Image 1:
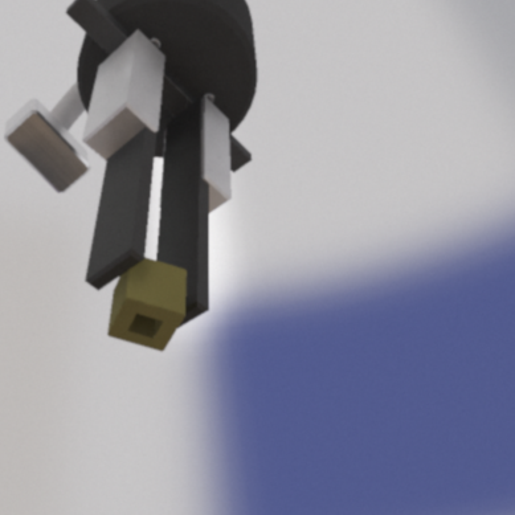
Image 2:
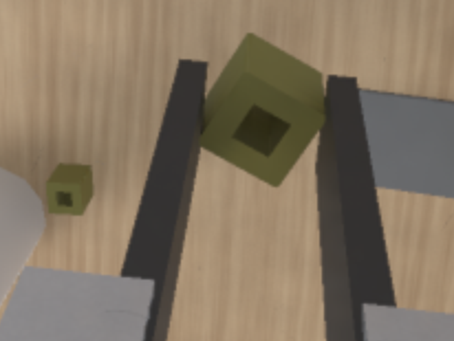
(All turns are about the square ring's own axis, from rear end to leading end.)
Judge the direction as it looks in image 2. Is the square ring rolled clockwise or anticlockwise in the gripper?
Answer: clockwise
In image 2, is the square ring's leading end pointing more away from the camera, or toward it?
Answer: away
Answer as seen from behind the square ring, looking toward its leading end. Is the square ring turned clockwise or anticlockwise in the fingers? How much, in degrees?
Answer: clockwise, 25.5°
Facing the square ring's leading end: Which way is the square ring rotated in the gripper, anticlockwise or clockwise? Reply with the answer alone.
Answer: anticlockwise
